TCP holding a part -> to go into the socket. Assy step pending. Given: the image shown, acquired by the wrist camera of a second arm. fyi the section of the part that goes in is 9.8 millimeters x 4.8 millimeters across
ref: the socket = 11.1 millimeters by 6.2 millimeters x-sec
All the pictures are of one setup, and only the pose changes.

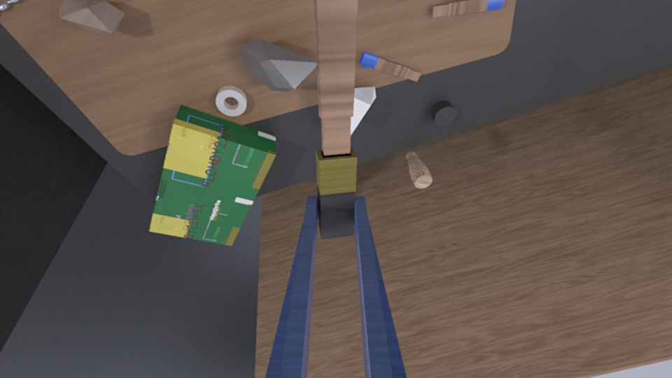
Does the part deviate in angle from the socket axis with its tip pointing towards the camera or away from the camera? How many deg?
0 degrees
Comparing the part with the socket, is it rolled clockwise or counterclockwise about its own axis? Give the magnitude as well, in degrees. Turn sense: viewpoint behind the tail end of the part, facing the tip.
0 degrees

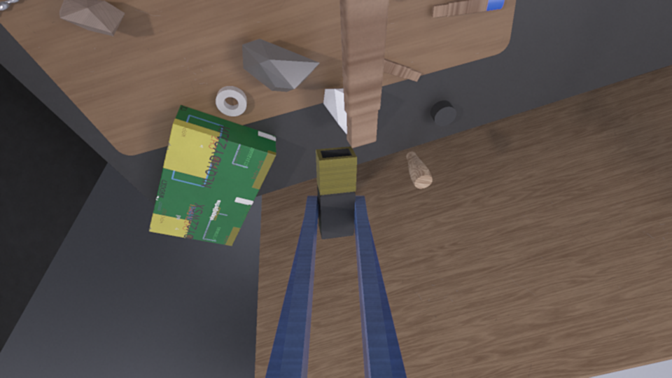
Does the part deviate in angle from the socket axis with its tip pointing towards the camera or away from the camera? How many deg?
away, 15 degrees
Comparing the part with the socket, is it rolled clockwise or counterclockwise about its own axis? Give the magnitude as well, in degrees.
counterclockwise, 10 degrees

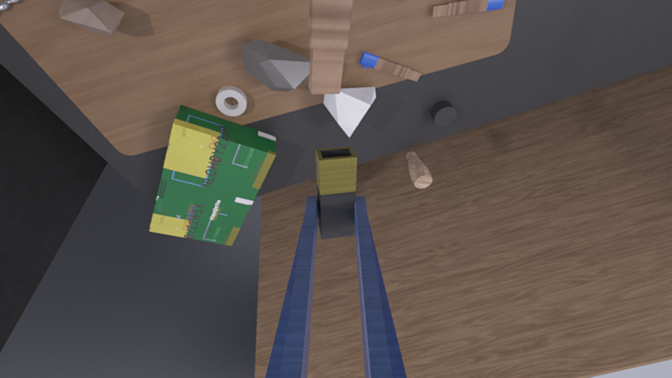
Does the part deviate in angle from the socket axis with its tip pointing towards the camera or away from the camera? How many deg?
away, 4 degrees
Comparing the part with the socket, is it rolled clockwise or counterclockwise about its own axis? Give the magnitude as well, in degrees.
counterclockwise, 3 degrees

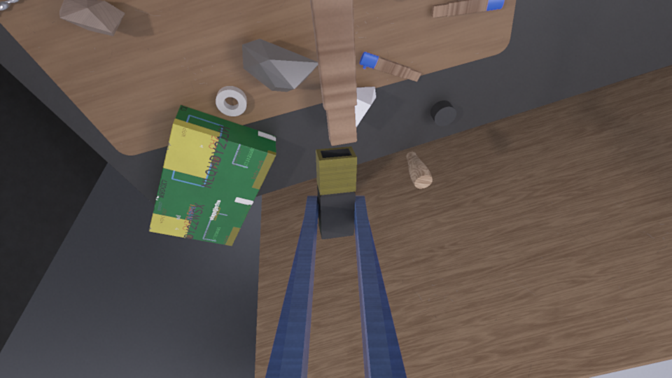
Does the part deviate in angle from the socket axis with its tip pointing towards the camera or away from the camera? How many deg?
away, 2 degrees
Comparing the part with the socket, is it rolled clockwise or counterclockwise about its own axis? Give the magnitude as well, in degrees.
0 degrees

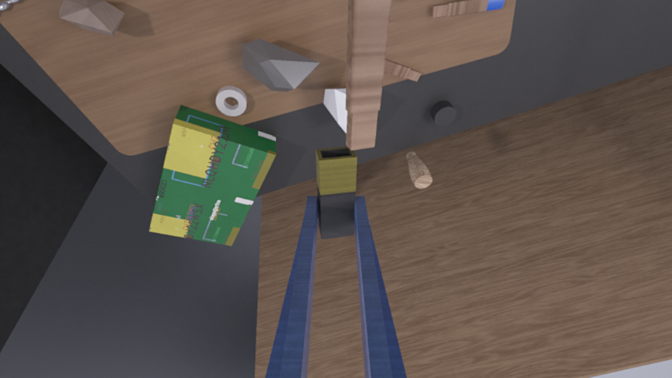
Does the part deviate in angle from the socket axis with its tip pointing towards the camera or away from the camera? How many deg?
towards, 2 degrees
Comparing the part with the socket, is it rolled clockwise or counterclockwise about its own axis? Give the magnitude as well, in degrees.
counterclockwise, 11 degrees

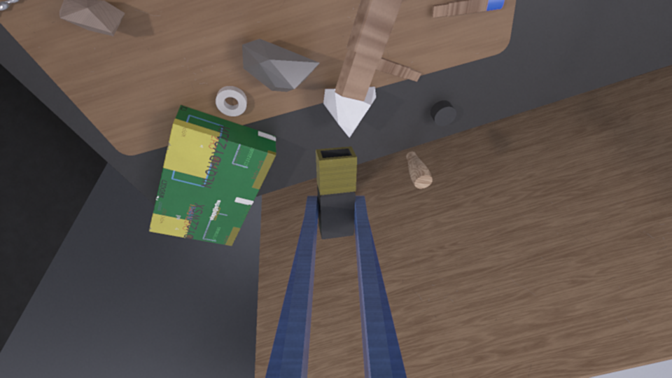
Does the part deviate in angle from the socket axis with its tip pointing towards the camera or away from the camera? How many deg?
towards, 9 degrees
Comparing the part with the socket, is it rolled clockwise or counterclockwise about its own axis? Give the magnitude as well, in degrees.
counterclockwise, 21 degrees

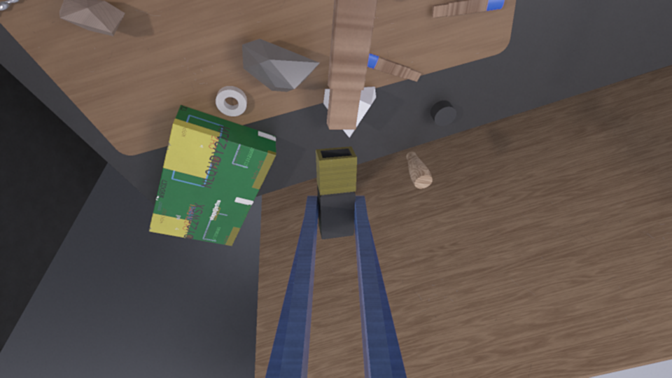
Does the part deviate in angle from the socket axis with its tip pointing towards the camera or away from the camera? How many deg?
towards, 2 degrees
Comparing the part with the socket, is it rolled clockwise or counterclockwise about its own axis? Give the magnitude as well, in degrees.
0 degrees

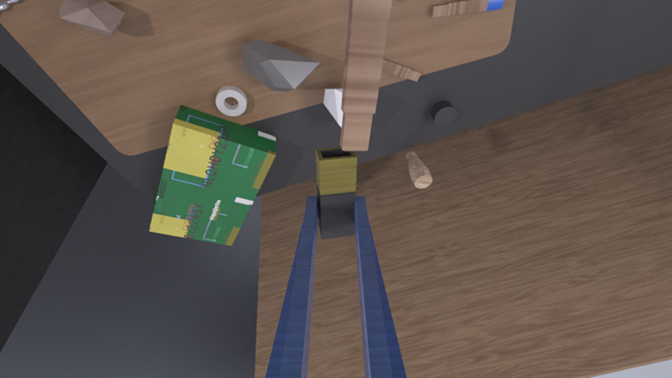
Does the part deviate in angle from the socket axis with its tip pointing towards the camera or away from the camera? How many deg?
towards, 5 degrees
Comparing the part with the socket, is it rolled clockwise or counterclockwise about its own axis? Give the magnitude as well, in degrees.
clockwise, 2 degrees
